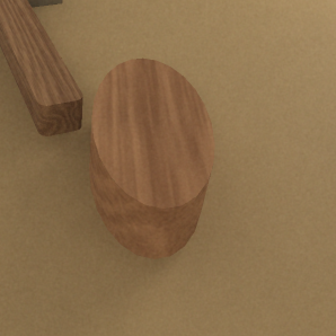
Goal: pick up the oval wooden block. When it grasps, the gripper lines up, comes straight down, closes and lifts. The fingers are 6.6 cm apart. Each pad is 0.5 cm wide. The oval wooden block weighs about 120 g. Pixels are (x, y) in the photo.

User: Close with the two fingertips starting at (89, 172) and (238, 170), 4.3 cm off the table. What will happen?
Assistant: The fingers miss it, and close on air.
